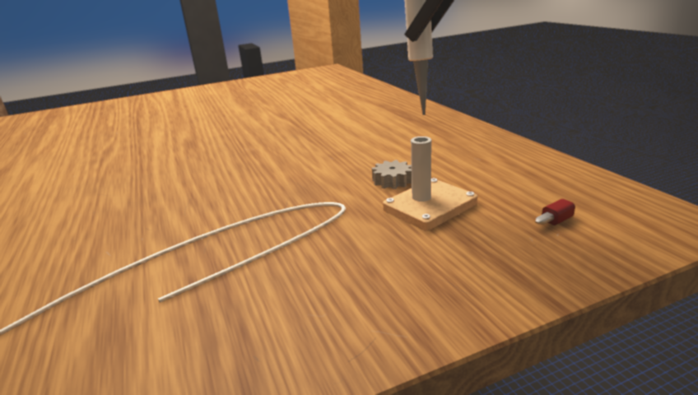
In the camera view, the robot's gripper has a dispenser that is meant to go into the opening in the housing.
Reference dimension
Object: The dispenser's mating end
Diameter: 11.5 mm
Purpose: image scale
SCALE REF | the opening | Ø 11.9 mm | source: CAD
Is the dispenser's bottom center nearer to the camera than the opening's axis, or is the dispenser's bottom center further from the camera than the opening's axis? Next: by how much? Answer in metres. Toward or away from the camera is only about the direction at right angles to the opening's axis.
Hard to tell from this view: probably between 0.0070 m nearer and 0.0040 m further. A closer look or another angle would help.
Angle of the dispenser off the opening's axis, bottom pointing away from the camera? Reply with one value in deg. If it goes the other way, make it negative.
-7
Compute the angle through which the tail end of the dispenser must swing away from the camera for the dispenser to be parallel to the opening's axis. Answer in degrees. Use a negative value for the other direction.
-7
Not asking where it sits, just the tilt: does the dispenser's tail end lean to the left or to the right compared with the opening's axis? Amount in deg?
Left, 3°
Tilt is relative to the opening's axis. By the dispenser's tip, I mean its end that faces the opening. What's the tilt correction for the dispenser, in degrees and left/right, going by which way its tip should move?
3° left
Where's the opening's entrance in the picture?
x=421, y=139
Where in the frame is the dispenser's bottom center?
x=423, y=115
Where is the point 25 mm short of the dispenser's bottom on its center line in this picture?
x=422, y=83
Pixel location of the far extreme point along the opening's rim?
x=421, y=137
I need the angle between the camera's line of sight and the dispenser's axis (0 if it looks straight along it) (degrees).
80°
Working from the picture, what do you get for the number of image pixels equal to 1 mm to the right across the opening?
1.2
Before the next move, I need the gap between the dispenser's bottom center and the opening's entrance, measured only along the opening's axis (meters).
0.0212 m
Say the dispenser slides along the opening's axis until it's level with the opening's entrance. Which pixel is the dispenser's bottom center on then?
x=424, y=140
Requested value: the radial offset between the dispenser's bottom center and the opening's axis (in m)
0.0026 m
